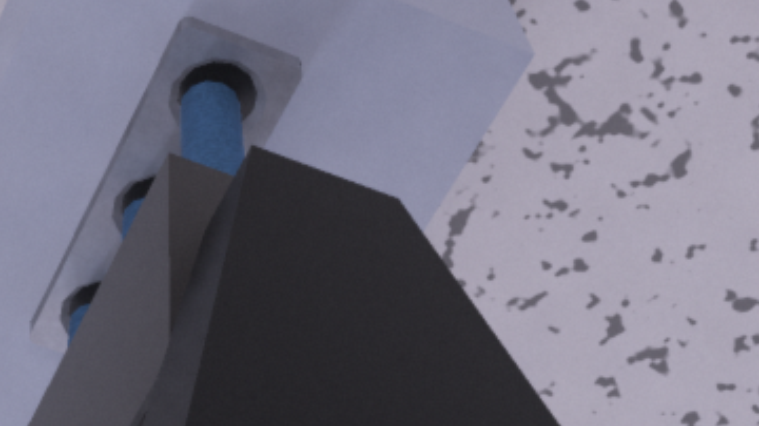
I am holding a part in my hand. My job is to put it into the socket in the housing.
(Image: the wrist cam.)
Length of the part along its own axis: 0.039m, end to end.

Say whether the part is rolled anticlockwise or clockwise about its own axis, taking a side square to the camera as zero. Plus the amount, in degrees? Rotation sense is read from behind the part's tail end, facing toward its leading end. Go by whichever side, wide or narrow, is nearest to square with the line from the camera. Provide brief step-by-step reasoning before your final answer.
Across its leading end, its midline runs from (126, 211) to (174, 228)
Square to the camera, that would run from (124, 220) to (176, 220)
So it's rolled about 23° clockwise
So: 23 degrees clockwise
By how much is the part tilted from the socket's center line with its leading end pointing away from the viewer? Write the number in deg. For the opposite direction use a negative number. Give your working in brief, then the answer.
Leading end at (150, 220)
20 mm back along its center line: (148, 391)
If it were straight, that would be at (148, 391)
The difference has a component of 0.0 px toward the viewer
At about 10.86 px/mm, that's 0.0 / 10.86 = 0.0 mm
Its tail end leans asin(0.0 / 20) = 0° that way
So: 0
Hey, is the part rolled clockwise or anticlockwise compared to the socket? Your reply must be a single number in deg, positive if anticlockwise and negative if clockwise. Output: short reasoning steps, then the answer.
Across its leading end, its midline runs from (126, 211) to (174, 228)
Matched to the socket, that would run from (126, 211) to (174, 228)
So it's rolled about 0°
So: 0
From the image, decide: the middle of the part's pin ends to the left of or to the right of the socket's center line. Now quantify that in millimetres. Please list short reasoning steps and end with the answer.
Leading end at (150, 220), socket at (159, 213)
Gap along the axis ≈ 1.5 mm
Pushed straight in, it lands at (150, 209)
Its miss has a component of 8.1 px to the left
Scale that way ≈ 11.9 px/mm
Offset = 8.1 / 11.9 = 0.7 mm
So: 0.7 mm left
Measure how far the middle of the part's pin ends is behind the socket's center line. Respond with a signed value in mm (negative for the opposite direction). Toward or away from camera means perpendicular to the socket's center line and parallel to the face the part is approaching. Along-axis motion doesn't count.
-0.3
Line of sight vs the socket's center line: 36 degrees
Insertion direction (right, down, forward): [0.00, -0.45, 0.89]
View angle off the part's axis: 36 degrees
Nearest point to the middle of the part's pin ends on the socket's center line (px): (158, 223)
